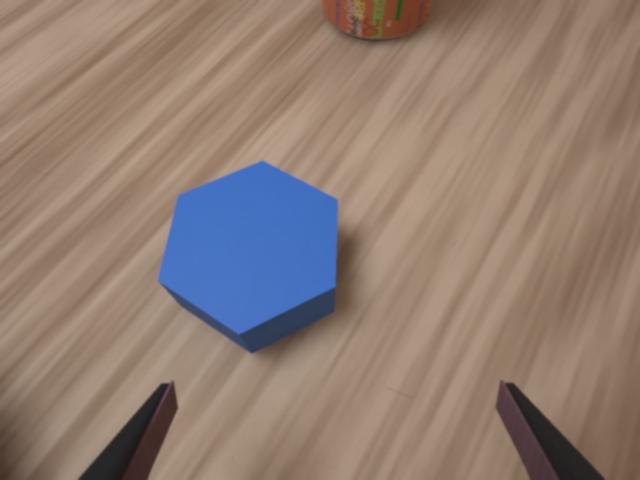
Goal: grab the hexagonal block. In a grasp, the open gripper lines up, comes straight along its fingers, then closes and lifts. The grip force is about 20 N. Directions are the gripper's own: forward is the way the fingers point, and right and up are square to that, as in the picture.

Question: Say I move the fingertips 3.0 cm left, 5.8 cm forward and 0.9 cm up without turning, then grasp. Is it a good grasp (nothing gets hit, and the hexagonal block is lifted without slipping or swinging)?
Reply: Yes.

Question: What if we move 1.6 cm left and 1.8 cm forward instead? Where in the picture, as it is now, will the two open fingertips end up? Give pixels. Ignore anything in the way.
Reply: (142, 351) and (419, 350)

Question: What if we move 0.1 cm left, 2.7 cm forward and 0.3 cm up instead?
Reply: (198, 326) and (462, 325)

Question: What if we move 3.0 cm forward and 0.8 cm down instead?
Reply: (208, 348) and (460, 348)
